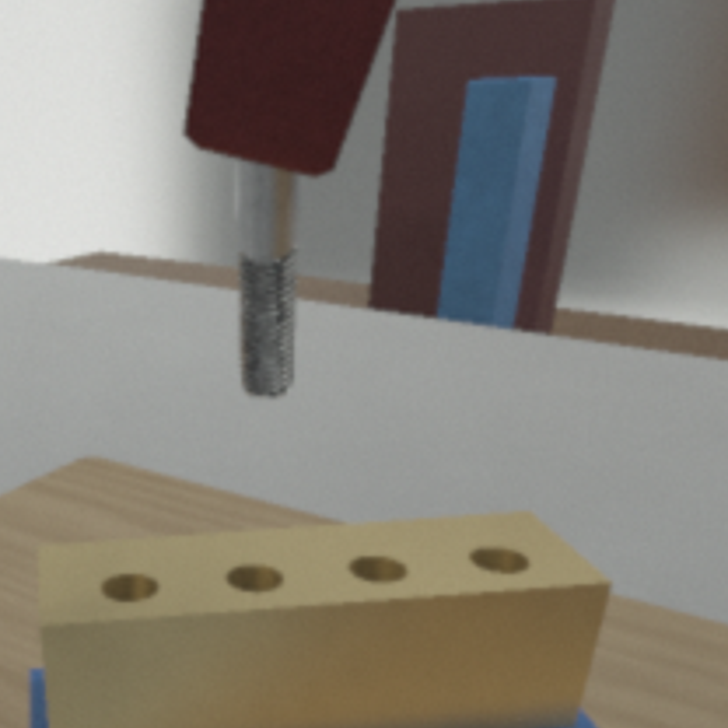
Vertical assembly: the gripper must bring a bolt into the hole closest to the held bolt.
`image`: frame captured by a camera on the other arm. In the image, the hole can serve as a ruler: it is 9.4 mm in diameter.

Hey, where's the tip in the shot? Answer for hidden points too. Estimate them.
(267, 384)
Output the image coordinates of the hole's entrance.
(254, 578)
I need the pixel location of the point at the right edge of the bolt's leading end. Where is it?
(293, 383)
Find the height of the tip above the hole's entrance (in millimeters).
31.1
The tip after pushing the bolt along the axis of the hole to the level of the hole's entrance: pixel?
(258, 567)
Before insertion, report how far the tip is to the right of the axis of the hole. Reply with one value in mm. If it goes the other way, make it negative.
0.6
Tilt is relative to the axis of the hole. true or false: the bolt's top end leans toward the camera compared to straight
true
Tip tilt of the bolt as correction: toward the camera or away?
As correction, the tip should be tilted 20° toward the camera.
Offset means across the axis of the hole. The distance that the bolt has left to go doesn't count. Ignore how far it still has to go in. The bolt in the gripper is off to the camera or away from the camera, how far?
Away from the camera, 3.6 mm.
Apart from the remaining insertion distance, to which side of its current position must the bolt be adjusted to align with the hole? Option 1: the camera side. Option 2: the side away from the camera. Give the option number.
1
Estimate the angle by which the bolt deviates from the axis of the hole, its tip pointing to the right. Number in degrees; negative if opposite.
2
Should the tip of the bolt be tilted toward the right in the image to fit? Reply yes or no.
no
